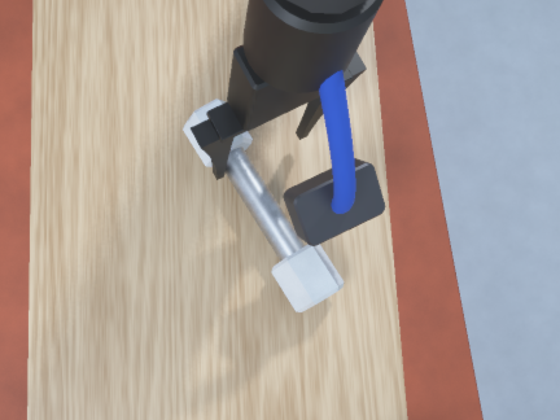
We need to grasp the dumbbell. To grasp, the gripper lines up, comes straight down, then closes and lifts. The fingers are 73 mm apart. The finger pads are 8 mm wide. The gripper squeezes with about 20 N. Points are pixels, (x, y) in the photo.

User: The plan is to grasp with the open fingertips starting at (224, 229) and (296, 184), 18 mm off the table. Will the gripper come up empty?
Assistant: No
